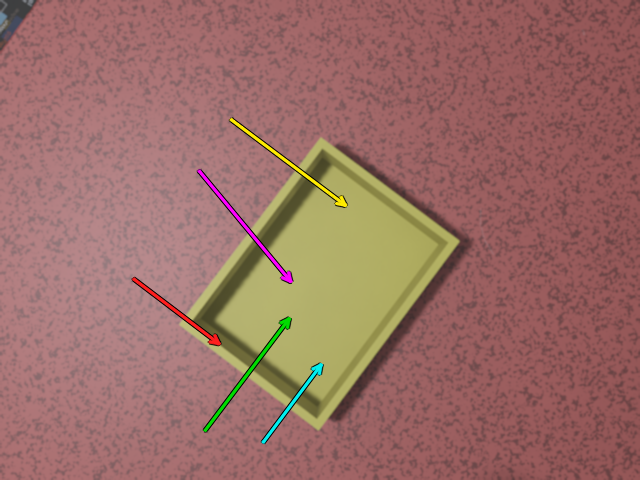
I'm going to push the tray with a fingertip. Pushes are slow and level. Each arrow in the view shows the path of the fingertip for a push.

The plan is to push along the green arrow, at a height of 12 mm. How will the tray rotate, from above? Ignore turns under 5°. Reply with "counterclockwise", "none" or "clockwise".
none

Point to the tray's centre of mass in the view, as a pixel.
(319, 281)
